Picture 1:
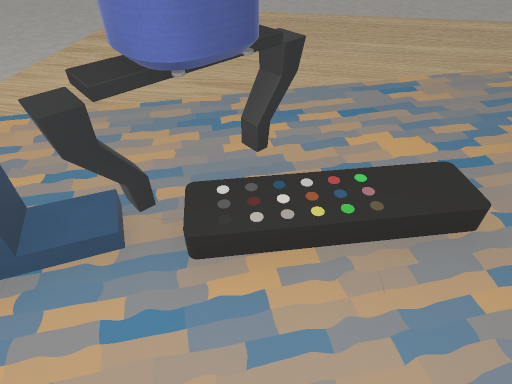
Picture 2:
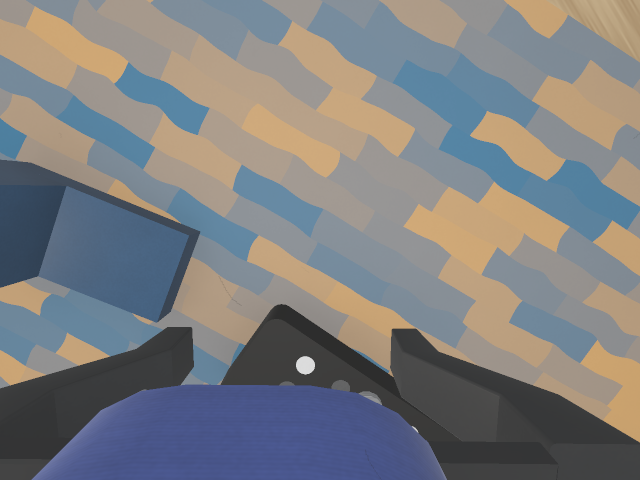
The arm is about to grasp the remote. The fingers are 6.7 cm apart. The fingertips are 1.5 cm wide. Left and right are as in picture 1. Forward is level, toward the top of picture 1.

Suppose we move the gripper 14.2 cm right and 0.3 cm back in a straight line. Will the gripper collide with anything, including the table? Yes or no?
No
